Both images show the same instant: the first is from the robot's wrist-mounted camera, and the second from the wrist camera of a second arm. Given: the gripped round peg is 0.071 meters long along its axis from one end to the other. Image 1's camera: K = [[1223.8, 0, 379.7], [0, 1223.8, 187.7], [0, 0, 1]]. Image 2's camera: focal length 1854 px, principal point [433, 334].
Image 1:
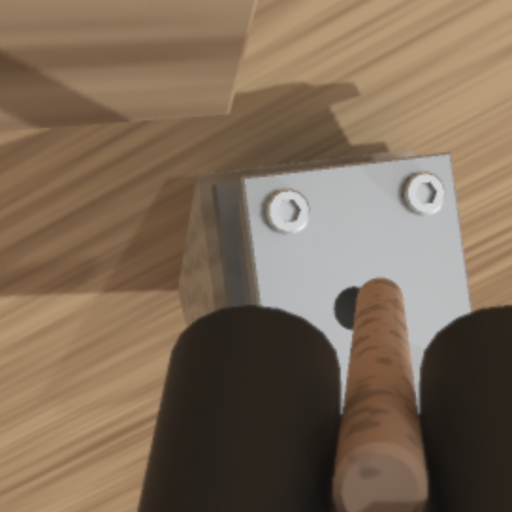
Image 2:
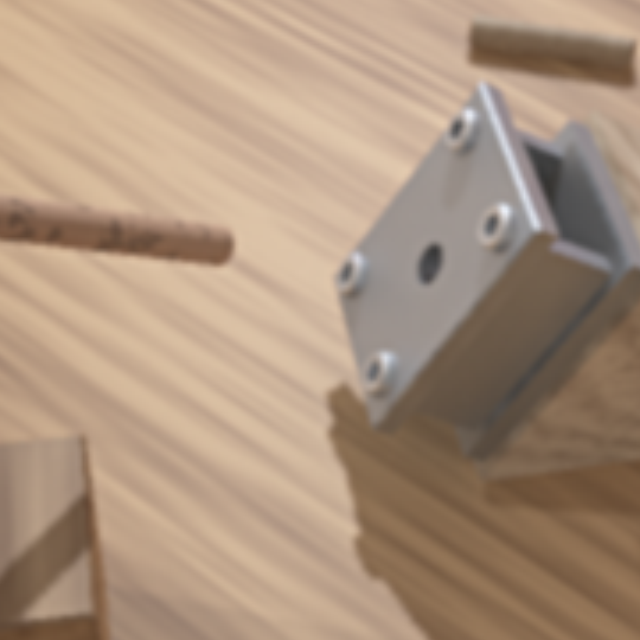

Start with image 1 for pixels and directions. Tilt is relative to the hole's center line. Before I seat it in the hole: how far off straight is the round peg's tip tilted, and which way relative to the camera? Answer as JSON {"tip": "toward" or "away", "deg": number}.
{"tip": "away", "deg": 19}
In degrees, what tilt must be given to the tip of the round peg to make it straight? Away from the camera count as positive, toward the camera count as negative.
-19°
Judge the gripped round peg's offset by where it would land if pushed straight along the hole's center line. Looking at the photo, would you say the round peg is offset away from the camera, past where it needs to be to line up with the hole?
No
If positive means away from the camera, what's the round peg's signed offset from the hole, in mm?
-7.8 mm
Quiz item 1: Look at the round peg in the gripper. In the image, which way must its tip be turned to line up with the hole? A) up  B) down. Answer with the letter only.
B
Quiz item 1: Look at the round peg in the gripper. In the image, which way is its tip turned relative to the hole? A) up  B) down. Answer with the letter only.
A
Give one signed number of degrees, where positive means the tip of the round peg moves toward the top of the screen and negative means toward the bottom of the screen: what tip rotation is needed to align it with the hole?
-9
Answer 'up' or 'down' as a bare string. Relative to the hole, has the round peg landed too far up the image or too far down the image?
up
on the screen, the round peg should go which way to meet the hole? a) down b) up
a
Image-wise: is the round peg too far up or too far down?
Too far up
